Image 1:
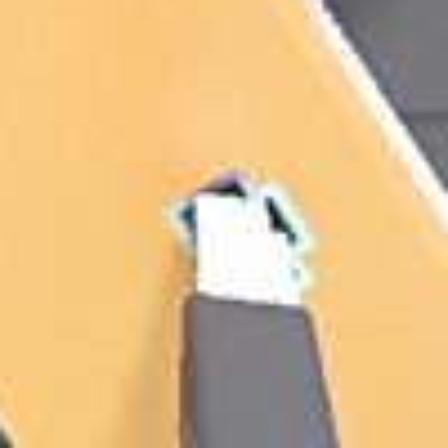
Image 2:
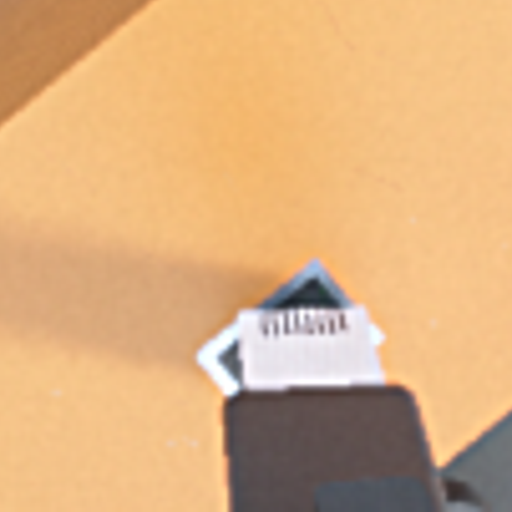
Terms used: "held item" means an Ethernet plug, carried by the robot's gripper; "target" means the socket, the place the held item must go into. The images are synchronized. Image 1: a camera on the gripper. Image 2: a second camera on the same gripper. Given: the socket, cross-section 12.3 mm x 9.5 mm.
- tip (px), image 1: [228, 250]
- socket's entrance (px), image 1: [238, 245]
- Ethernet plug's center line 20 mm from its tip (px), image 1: [251, 420]
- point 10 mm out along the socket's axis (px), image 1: [257, 317]
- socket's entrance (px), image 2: [289, 346]
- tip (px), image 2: [304, 347]
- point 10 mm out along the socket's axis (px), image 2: [308, 425]
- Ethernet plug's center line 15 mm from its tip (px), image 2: [325, 458]
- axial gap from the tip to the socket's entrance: 2 mm
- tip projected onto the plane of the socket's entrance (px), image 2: [300, 329]
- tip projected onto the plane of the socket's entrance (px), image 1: [223, 234]
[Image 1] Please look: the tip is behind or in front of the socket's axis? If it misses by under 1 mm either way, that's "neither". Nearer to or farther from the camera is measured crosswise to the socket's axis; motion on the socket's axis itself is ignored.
in front
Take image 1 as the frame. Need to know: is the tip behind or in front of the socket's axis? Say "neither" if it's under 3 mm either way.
neither
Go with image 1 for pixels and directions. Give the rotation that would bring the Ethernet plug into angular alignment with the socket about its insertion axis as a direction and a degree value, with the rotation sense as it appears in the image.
anticlockwise 34 deg
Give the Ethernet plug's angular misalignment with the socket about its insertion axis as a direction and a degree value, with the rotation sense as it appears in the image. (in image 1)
clockwise 34 deg
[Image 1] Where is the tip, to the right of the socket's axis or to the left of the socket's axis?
left
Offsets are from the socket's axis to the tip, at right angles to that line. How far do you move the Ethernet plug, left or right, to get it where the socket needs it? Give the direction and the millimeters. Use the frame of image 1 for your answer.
1 mm right
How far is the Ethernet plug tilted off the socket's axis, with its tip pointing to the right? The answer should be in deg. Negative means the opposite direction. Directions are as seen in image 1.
5
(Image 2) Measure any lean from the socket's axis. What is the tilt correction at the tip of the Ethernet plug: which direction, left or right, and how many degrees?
Left, 2°
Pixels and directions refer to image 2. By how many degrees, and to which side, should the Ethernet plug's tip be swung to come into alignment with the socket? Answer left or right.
2 degrees, left
